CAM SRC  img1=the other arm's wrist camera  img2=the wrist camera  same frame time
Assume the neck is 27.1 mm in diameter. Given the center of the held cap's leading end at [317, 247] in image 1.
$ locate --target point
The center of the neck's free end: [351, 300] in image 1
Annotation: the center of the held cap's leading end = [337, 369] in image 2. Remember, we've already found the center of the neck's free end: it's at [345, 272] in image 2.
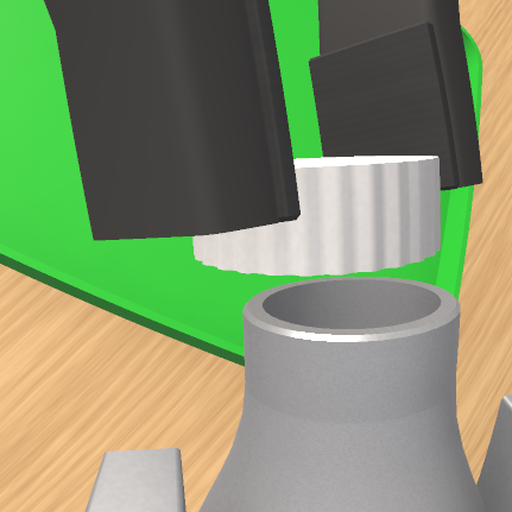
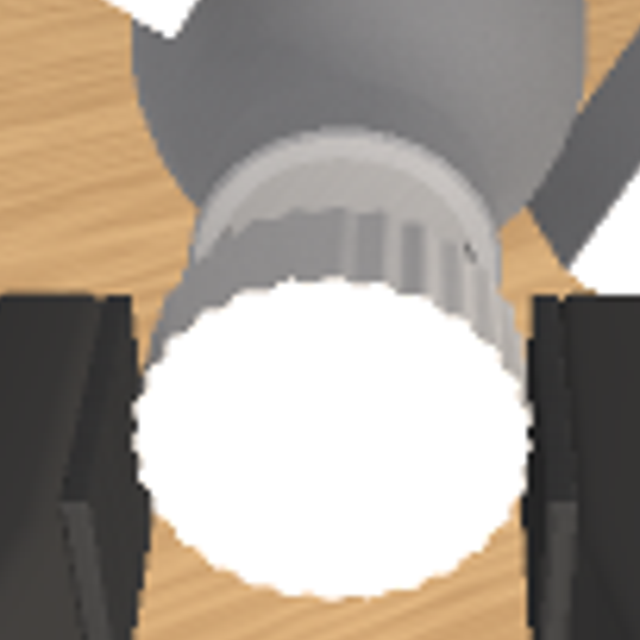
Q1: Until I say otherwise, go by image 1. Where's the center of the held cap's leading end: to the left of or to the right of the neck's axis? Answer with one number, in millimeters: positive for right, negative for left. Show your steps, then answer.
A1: Leading end at [317, 247], neck at [351, 300]
Gap along the axis ≈ 6.0 mm
Pushed straight on, it lands at [318, 292]
Its miss has a component of 33.7 px left
Scale that way ≈ 7.79 px/mm
Offset = 33.7 / 7.79 = 4.3 mm
Answer: -4.3
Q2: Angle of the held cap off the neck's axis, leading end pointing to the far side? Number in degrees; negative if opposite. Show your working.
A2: If it were straight, the held cap would be seen about 80° from end-on
It's seen about 80° from end-on
Its back end leans 80 - 80 = 0°
Answer: 0
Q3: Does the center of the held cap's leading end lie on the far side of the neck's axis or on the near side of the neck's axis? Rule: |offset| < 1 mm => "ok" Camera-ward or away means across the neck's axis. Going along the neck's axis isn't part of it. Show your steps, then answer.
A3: Image 1: leading end at [317, 247], neck at [351, 300]
Image 2: leading end at [337, 369], neck at [345, 272]
Let g be the gap along the axis, d the offset away from image 1's camera, and s the offset to the right in image 1
s ≈ -4.3 mm
In image 1 it looks 6.9 mm out along the axis: 0.96 g + 0.27 d + 0.01 s = 6.9
In image 2 it looks -0.1 mm across the axis (right is positive): -0.72 d - 0.69 s = -0.1
Solving: g = 6.0 mm, d = 4.3 mm
Answer: far side
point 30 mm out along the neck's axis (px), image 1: [341, 53]
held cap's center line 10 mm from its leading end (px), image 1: [314, 170]
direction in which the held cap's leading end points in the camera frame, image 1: [0.06, 1.00, 0.07]
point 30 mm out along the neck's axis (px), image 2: [330, 489]
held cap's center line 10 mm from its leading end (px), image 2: [333, 440]
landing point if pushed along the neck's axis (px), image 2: [340, 331]
